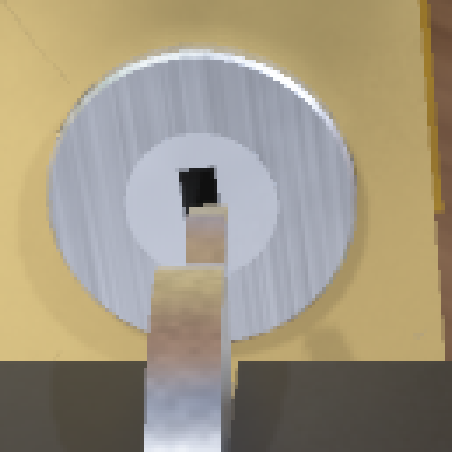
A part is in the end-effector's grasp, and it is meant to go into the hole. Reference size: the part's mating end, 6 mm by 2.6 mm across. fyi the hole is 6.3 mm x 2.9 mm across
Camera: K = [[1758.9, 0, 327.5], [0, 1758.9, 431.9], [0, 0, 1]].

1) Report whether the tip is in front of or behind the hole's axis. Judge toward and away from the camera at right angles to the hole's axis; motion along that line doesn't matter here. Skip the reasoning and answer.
in front
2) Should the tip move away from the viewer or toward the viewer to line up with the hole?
away
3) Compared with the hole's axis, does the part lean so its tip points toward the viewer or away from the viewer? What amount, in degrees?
toward, 8 degrees
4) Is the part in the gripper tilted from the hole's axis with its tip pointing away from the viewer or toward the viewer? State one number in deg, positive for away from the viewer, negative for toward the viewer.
-8
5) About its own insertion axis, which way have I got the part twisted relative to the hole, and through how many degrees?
Clockwise, through 6 degrees.
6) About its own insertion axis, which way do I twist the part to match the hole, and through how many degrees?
Counterclockwise, through 6 degrees.
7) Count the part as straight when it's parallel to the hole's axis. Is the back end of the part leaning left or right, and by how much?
Right, 3°
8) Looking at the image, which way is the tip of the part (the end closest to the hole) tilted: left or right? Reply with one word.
left
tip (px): [209, 217]
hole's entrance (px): [201, 206]
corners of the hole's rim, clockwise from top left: [177, 169], [214, 166], [224, 241], [188, 244]
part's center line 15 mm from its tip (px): [204, 334]
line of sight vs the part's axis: 30 degrees
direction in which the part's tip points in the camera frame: [-0.03, -0.60, 0.80]
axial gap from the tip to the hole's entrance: 13.6 mm
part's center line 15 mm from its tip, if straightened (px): [195, 304]
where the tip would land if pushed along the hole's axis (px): [219, 152]
